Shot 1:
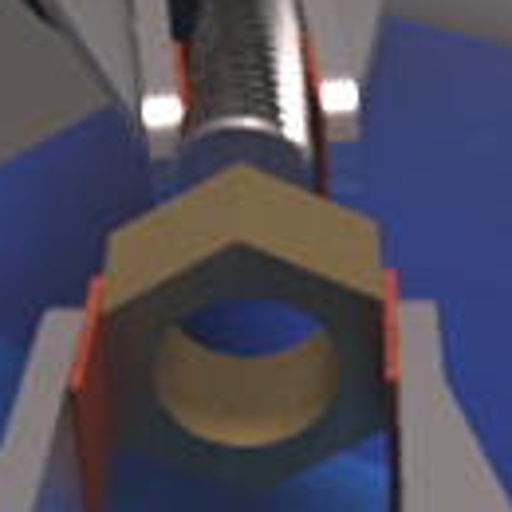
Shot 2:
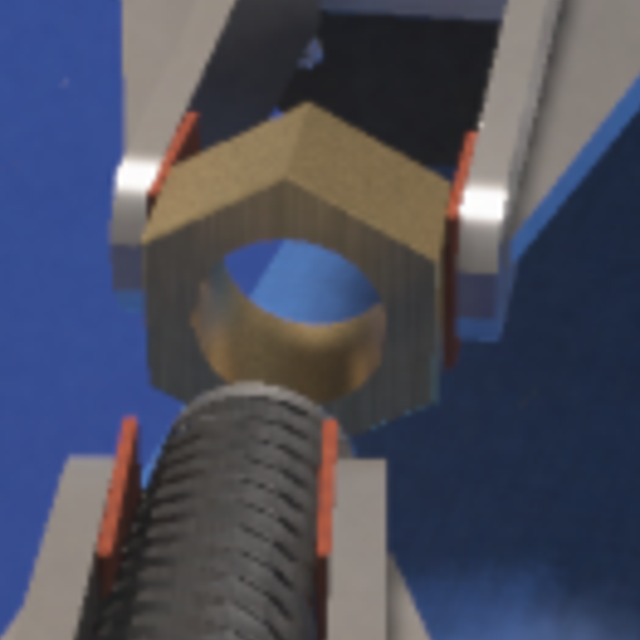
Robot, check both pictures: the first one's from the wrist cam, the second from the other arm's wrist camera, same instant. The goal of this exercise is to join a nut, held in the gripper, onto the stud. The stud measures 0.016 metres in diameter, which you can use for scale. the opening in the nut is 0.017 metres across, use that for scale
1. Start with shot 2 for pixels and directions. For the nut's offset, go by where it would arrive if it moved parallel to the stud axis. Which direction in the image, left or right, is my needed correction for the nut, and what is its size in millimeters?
Right, 2 mm
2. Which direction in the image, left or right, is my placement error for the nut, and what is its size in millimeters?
Left, 2 mm
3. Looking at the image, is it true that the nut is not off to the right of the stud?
Yes
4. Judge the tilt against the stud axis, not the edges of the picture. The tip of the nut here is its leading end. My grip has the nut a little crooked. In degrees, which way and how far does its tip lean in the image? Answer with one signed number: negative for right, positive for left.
-3°
